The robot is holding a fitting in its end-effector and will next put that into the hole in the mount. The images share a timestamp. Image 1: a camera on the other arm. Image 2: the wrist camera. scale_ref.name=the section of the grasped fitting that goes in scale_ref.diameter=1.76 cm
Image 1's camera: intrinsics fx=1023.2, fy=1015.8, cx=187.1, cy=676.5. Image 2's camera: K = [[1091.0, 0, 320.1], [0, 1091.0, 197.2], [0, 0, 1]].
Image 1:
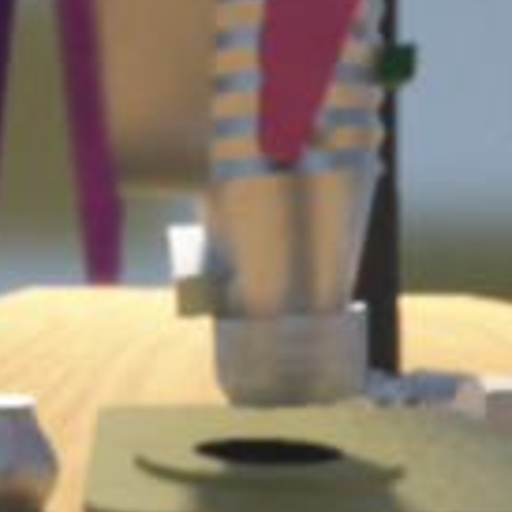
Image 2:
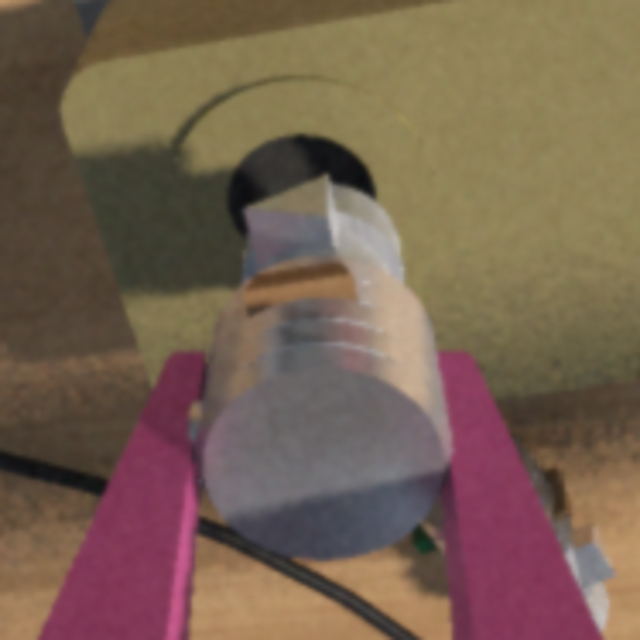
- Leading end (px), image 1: (290, 399)
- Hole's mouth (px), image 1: (268, 450)
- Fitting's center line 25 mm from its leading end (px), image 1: (282, 165)
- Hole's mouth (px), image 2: (302, 200)
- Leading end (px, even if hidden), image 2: (322, 241)
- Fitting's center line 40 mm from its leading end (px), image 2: (323, 464)
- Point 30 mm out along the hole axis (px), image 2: (298, 360)
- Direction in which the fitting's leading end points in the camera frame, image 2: [0.00, -0.43, 0.90]
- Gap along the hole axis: 5.7 mm
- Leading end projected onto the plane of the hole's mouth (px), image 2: (322, 216)
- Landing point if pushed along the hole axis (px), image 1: (287, 447)

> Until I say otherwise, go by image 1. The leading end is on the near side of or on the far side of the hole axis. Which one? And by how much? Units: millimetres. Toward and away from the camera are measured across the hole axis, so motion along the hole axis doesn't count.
Far side, 2.4 mm

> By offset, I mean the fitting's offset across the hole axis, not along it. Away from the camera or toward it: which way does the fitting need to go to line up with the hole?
toward

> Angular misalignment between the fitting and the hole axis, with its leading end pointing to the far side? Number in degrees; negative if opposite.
0

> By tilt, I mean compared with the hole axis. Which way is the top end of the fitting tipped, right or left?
It's tipped left.

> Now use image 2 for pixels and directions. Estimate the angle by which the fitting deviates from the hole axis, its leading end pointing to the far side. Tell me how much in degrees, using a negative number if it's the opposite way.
+5
